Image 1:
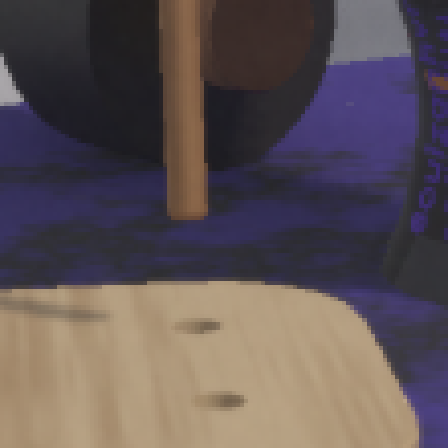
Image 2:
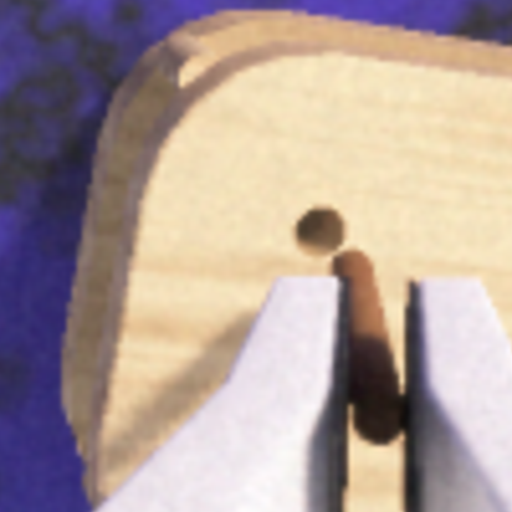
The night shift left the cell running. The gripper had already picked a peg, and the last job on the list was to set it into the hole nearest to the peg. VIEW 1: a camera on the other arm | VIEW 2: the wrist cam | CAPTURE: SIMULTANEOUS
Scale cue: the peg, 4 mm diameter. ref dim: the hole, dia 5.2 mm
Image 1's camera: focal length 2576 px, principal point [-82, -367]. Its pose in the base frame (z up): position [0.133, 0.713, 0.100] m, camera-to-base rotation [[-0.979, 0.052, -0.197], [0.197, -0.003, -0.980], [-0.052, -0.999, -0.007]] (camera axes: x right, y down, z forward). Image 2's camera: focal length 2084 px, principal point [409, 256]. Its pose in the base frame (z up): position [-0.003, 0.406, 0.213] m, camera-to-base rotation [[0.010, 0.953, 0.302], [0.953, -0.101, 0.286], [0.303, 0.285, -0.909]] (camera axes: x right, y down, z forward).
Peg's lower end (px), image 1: [187, 220]
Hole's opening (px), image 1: [196, 326]
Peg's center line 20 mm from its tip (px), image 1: [178, 25]
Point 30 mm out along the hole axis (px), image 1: [181, 37]
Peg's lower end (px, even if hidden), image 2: [351, 268]
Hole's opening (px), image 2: [320, 232]
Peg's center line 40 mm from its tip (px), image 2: [375, 395]
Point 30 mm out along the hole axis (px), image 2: [414, 330]
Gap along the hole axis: 11 mm
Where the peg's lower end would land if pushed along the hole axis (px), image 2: [319, 235]
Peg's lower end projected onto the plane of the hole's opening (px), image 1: [193, 326]
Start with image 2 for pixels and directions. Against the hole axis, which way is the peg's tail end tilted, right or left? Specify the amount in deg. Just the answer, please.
Left, 13 deg
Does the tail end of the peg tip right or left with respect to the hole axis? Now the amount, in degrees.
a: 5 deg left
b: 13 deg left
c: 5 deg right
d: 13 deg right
b
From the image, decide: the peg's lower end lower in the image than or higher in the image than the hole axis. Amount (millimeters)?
0 mm
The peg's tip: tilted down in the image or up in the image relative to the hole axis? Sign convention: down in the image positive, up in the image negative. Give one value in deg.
4
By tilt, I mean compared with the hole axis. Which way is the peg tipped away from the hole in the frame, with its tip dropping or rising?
dropping
